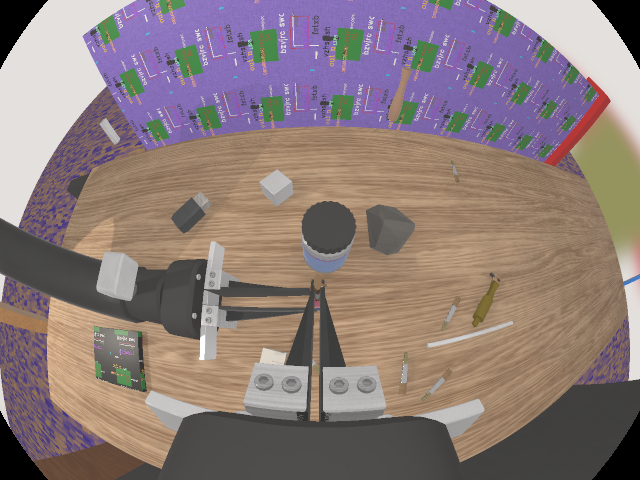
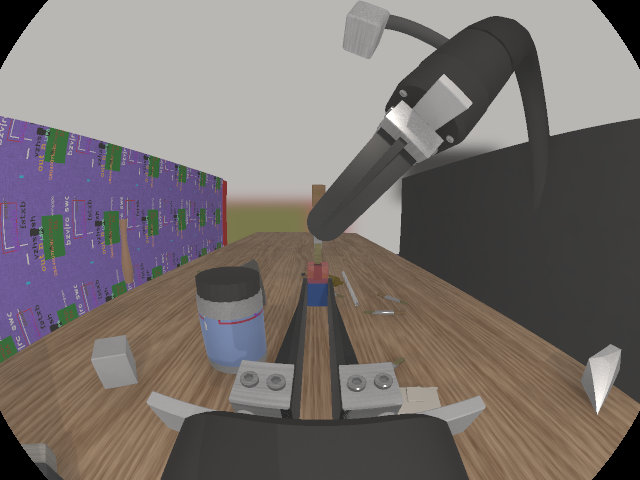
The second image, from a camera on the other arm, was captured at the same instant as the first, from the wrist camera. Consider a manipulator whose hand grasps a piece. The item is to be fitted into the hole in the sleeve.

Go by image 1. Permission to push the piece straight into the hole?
Yes. It's lined up and straight, so push it straight in.

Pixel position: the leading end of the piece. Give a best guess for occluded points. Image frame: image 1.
(317, 297)

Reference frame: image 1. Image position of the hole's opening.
(317, 297)

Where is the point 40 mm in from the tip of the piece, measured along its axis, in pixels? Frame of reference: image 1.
(317, 285)

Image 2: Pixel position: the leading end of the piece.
(317, 263)

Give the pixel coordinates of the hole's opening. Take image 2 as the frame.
(317, 264)

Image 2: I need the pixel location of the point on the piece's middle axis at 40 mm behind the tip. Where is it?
(318, 199)

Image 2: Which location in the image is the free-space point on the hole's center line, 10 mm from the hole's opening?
(318, 248)

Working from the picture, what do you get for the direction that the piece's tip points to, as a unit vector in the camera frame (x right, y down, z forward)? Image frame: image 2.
[-0.02, 0.99, 0.14]

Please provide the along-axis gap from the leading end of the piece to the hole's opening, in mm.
0 mm

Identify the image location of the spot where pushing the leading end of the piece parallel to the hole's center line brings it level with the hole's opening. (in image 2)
(317, 264)

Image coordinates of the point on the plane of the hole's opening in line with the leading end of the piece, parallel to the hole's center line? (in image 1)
(317, 297)

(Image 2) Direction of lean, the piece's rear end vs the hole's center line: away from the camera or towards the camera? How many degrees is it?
0 degrees
